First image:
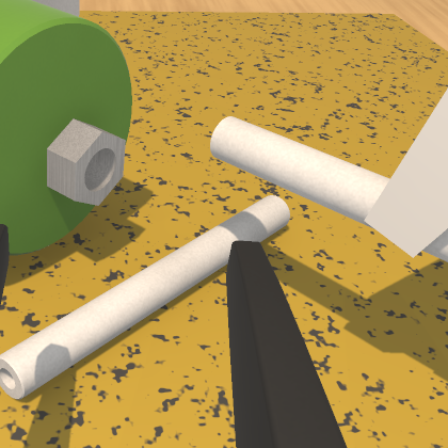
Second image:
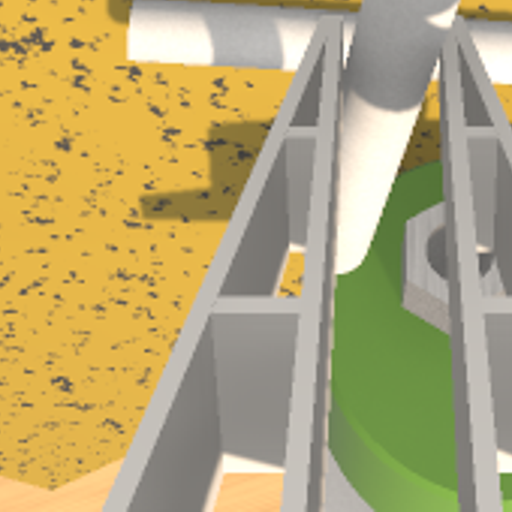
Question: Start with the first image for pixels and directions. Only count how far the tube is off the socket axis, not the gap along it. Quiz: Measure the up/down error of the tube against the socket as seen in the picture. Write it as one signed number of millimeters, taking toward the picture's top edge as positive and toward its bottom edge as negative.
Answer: +22 mm
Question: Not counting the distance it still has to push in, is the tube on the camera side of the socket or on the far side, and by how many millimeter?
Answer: On the far side, 14 mm.
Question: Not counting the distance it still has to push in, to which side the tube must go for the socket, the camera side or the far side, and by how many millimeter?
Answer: To the camera side, 14 mm.
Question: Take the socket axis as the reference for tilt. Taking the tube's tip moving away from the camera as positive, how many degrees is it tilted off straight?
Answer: 7°
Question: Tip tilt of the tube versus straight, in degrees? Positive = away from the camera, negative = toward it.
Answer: +7°
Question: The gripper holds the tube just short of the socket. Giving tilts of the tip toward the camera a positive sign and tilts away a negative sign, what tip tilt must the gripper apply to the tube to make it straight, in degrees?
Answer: +7°
